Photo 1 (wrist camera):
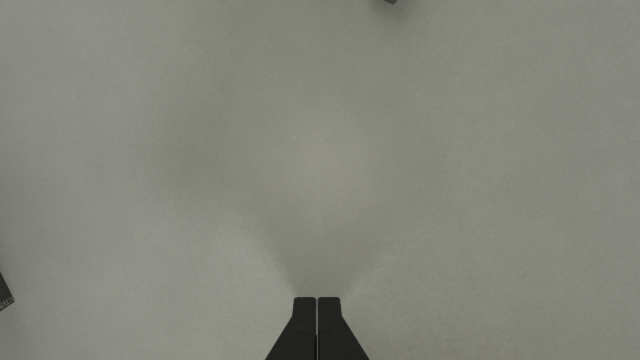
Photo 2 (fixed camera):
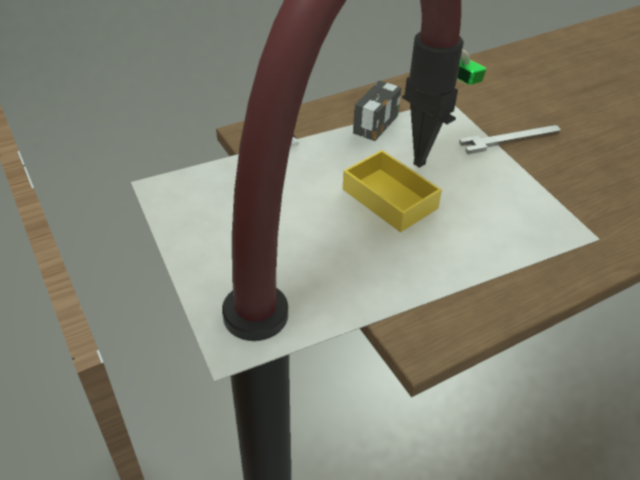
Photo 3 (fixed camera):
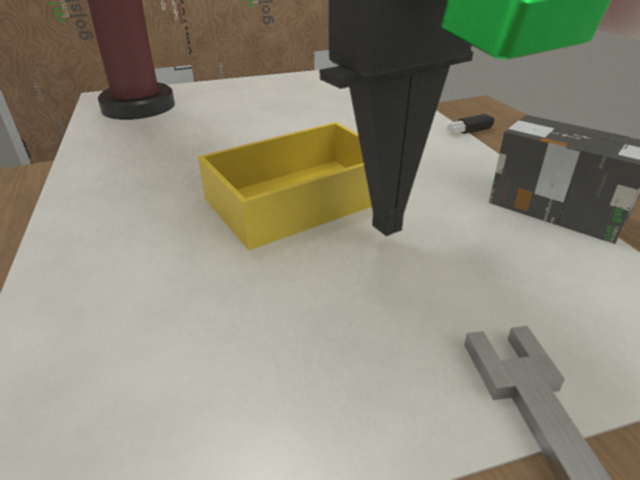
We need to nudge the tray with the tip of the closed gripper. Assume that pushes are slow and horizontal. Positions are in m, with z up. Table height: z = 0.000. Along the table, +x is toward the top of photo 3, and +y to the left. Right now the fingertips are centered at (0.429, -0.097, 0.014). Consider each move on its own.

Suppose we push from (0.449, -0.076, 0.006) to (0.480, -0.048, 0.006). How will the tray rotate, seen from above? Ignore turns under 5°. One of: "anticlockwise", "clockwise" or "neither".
neither

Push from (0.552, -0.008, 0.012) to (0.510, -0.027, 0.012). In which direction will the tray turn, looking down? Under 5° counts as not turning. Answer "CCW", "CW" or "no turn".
no turn

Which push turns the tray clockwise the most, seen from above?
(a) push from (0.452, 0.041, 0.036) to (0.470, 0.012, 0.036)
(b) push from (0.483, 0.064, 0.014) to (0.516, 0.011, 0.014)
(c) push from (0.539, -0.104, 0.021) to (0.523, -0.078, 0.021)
(b)
